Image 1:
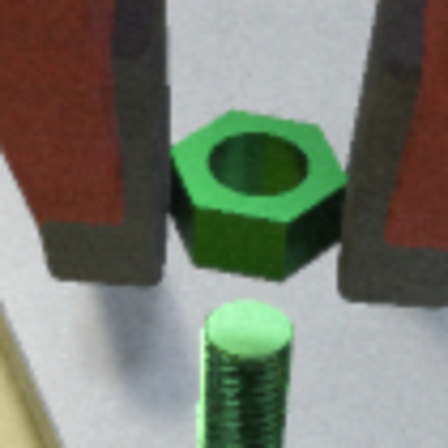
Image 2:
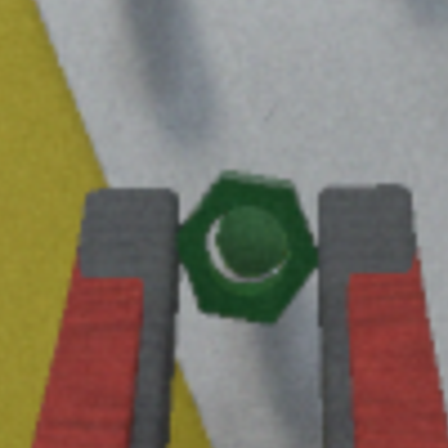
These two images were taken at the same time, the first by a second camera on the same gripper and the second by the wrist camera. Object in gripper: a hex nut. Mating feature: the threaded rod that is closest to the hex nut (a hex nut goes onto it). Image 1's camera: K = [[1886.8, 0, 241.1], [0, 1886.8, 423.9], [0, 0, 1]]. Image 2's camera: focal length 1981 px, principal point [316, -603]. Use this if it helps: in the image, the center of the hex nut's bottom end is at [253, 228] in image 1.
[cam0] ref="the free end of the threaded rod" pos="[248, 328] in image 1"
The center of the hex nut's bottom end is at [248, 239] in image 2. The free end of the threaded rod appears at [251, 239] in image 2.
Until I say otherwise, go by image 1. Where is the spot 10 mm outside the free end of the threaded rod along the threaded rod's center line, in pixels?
[256, 203]
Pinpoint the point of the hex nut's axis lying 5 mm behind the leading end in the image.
[258, 165]
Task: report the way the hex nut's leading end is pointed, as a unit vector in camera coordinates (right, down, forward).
[-0.05, 0.69, 0.72]
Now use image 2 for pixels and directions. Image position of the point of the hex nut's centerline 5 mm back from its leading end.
[247, 250]
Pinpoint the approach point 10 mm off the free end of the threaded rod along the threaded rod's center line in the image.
[248, 255]
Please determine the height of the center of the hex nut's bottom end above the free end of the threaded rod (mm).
7.4 mm
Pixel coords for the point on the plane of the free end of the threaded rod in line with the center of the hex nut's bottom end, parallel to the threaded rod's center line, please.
[250, 228]
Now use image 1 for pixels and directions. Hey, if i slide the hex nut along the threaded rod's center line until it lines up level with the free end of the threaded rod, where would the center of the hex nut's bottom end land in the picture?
[247, 319]
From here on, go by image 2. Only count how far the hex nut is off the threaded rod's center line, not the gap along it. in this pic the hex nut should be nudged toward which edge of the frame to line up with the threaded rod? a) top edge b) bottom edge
b
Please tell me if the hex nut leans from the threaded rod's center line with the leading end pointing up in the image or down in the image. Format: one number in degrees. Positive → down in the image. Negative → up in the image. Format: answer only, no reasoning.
-2
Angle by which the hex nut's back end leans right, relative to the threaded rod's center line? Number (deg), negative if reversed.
0
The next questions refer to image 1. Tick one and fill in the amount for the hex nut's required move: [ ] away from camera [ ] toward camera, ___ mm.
Toward camera, 0.8 mm
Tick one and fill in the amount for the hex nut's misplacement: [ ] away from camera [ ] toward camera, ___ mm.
Away from camera, 0.8 mm
